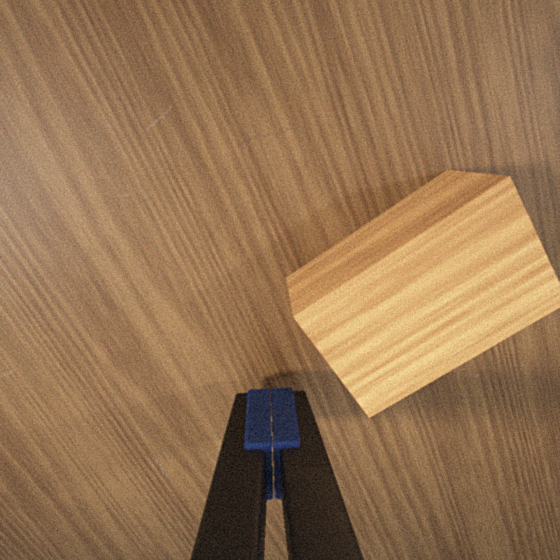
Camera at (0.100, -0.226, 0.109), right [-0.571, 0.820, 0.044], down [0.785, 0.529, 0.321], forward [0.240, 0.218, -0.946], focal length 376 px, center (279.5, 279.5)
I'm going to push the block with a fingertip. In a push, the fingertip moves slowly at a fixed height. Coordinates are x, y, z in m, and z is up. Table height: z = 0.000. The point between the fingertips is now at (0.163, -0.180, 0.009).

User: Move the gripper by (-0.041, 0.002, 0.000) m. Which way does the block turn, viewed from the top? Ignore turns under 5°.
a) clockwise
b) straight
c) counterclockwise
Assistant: b

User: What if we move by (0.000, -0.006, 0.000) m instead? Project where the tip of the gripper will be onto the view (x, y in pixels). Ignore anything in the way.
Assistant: (255, 404)

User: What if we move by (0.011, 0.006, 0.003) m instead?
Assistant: (266, 452)
